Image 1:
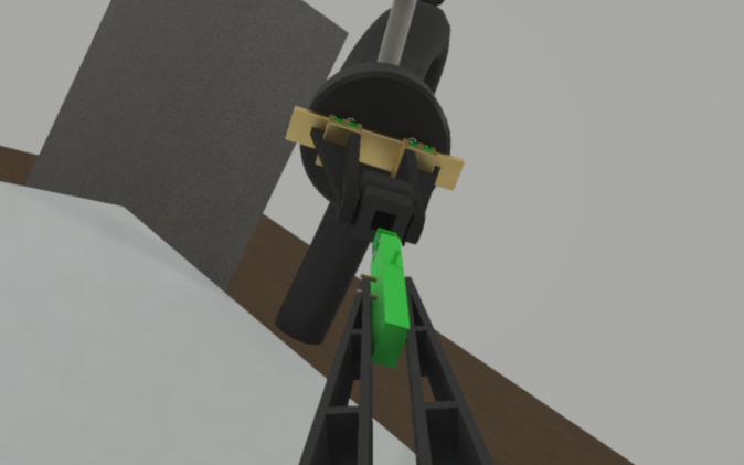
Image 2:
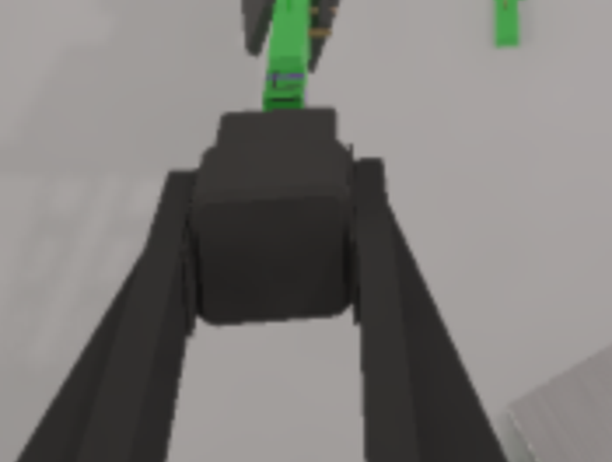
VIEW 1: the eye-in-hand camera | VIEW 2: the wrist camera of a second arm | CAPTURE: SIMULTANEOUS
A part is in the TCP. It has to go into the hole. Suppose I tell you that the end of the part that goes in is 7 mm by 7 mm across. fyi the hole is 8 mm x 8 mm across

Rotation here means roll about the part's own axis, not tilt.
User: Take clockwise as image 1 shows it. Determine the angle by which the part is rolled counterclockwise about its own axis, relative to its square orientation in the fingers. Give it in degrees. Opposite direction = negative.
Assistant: -21
